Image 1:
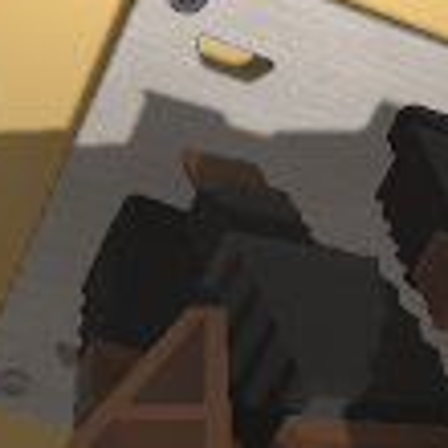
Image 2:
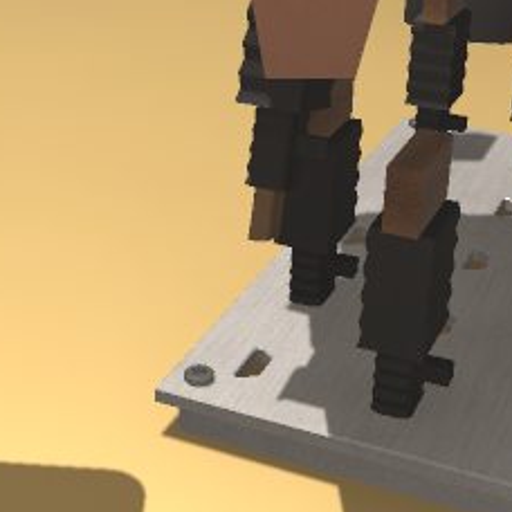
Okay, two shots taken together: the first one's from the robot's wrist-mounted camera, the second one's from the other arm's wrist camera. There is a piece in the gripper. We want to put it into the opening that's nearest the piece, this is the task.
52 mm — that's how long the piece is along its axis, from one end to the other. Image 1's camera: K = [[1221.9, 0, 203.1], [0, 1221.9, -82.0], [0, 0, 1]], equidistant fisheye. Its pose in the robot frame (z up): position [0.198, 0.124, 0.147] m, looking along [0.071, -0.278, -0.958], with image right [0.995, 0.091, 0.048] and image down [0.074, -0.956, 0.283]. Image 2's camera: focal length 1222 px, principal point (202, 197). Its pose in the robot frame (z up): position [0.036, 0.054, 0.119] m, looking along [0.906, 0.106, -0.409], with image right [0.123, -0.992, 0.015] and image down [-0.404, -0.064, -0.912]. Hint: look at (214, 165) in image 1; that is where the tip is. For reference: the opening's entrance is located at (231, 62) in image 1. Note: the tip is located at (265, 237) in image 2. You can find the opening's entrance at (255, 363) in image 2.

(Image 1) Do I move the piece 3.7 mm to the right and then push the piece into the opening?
No. Tilt the piece's rear end 12° to the left and 8° nearer to the camera, pivoting on its tip. Then make that move, and slide it straight in.
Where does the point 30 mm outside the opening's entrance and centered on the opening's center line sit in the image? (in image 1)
(252, 178)
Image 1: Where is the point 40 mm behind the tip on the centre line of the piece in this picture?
(357, 432)
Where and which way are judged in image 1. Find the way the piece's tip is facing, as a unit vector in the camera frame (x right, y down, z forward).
[-0.28, -0.37, 0.89]
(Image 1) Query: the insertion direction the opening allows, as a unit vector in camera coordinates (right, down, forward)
[-0.05, -0.28, 0.96]
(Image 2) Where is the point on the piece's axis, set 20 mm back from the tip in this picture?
(283, 112)
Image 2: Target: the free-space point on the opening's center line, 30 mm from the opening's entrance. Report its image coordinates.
(261, 202)
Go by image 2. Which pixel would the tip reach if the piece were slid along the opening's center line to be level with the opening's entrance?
(259, 374)
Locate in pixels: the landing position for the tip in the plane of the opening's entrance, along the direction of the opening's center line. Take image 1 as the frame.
(202, 68)
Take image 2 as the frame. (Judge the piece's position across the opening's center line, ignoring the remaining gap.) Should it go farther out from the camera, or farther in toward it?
Farther out from the camera, 3.6 mm.
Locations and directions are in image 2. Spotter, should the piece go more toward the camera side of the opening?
No
